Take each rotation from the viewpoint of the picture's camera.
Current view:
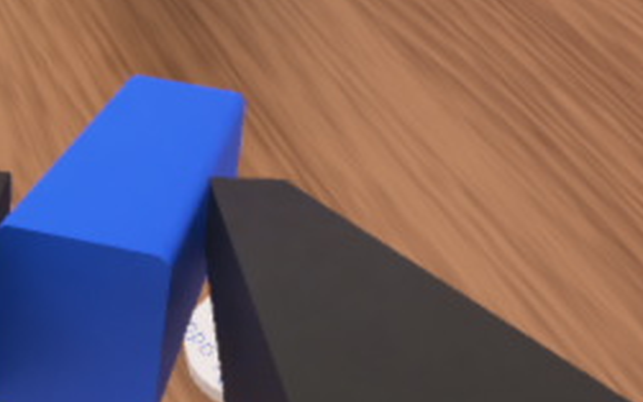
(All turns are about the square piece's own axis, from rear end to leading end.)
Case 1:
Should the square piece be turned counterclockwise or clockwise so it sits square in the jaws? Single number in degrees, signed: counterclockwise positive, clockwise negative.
+6
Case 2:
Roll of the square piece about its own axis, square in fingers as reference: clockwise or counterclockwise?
clockwise
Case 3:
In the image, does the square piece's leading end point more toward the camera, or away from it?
away
